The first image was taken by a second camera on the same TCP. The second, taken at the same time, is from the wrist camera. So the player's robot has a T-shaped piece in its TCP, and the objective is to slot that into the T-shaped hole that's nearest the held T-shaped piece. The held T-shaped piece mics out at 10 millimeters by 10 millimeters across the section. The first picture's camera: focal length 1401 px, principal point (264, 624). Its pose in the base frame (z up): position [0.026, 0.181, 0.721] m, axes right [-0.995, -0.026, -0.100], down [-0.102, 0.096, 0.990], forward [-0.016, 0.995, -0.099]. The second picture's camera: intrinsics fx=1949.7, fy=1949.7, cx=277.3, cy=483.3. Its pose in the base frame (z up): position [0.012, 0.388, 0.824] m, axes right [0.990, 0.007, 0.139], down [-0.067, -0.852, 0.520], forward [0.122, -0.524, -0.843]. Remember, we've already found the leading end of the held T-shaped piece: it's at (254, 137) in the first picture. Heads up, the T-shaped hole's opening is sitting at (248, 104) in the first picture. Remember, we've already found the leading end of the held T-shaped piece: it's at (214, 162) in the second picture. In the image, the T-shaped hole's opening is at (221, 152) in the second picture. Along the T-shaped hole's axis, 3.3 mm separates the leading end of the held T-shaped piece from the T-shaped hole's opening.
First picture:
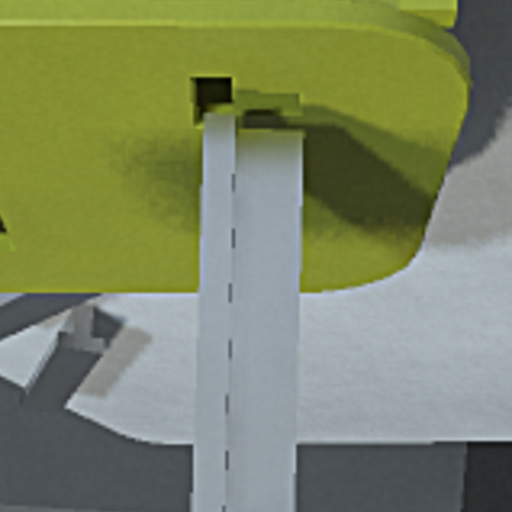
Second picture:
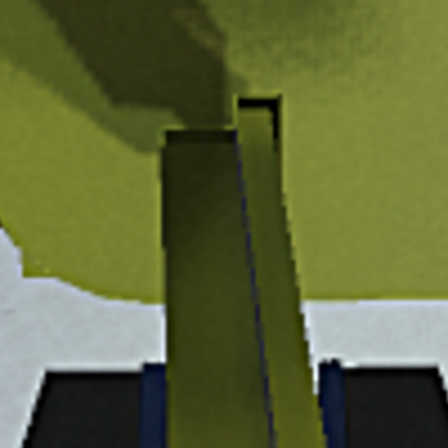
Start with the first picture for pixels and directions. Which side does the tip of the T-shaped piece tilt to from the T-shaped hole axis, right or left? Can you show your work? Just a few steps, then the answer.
Tip at (254, 137)
30 mm back along its center line: (246, 422)
If it were straight, that would be at (255, 422)
The difference has a component of 9.1 px left
At about 9.9 px/mm, that's 9.1 / 9.9 = 0.9 mm
Its back end leans asin(0.9 / 30) = 2° that way, so its tip points right
Answer: Right

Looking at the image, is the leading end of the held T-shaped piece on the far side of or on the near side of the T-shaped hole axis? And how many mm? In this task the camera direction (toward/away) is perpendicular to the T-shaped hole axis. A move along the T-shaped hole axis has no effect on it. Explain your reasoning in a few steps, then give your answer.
The first picture: tip at (254, 137), T-shaped hole at (248, 104)
The second picture: tip at (214, 162), T-shaped hole at (221, 152)
Let g be the gap along the axis, d the offset away from the first picture's camera, and s the offset to the right in the first picture
s ≈ 0.6 mm
In the first picture it looks 3.1 mm out along the axis: 0.9 g + 0.44 d = 3.1
In the second picture it looks 0.9 mm out along the axis: 0.38 g - 0.93 d = 0.9
Solving: g = 3.3 mm, d = 0.4 mm
Answer: 0.4 mm to the far side
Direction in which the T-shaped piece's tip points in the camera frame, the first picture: [0.03, -0.99, 0.10]
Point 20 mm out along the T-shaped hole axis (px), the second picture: (223, 243)
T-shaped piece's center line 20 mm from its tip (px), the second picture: (223, 256)
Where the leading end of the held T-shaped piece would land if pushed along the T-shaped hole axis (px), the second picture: (214, 149)
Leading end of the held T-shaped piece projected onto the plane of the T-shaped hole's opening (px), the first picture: (254, 106)

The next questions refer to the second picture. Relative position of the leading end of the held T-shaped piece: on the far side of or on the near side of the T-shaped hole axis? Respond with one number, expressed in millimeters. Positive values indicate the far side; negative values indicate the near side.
-0.4
